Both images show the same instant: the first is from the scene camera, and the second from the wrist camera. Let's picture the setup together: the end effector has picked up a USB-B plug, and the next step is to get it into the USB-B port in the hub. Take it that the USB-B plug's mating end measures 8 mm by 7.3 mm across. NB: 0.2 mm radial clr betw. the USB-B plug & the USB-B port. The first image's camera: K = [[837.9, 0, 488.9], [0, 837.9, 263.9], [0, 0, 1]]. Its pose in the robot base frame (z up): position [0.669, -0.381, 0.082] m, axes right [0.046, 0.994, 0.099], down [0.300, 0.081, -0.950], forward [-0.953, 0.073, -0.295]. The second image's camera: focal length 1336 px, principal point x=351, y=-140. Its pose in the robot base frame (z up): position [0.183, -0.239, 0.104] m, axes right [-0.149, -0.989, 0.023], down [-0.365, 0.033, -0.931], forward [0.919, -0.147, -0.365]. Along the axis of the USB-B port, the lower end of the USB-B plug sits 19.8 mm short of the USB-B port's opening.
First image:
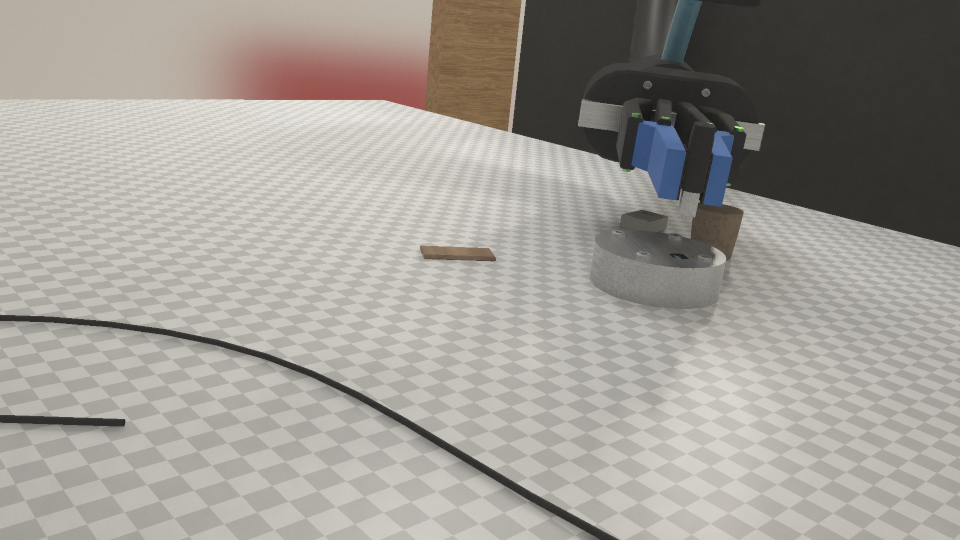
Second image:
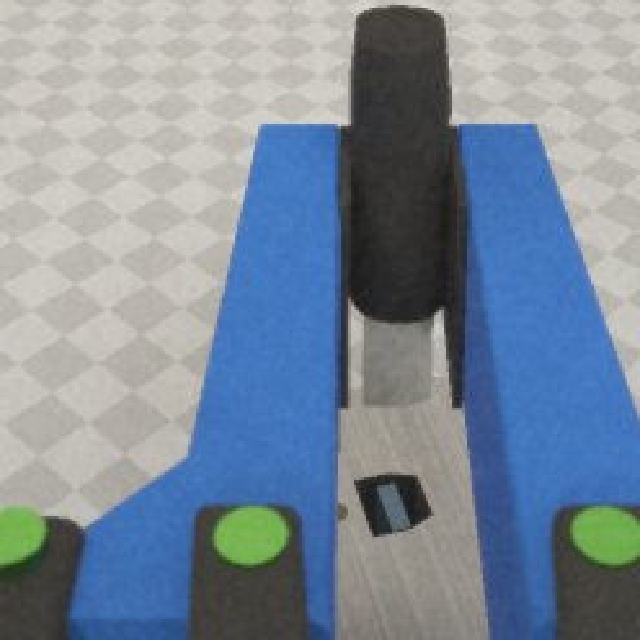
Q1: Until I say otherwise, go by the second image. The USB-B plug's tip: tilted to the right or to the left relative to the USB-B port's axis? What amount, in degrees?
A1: Right, 2 degrees
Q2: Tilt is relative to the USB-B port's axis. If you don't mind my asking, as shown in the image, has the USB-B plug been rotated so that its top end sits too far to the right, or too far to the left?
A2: Its top end sits 2° too far to the left.
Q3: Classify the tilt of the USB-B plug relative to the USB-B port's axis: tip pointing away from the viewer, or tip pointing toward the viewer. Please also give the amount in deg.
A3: Toward, 4 degrees
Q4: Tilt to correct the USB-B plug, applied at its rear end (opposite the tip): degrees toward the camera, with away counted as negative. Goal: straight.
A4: 4°
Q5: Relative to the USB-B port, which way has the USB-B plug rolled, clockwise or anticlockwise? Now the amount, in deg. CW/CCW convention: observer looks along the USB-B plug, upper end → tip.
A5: Clockwise, 16 degrees
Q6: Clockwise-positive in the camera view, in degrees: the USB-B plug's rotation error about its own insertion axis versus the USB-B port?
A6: 16°
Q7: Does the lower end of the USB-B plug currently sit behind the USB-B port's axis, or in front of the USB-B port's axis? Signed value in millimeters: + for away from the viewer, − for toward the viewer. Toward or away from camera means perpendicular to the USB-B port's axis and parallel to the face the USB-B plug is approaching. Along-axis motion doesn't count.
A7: -2.5
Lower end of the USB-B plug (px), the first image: x=686, y=214
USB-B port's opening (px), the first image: x=678, y=256
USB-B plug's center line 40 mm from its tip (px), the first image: x=703, y=129
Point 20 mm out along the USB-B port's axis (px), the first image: x=685, y=214
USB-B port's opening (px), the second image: x=394, y=501
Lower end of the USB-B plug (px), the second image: x=396, y=383
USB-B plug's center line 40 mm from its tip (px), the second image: x=400, y=48
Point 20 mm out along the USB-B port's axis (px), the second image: x=400, y=364
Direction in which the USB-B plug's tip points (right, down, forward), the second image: [0.00, 0.95, 0.30]
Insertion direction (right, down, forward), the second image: [-0.02, 0.93, 0.37]
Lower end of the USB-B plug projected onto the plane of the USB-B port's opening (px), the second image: x=390, y=519
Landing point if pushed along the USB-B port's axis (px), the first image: x=679, y=254
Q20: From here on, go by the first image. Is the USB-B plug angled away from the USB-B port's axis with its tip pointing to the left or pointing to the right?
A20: Left
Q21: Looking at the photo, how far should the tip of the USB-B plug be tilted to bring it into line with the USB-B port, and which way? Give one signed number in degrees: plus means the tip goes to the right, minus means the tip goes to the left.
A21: 2°
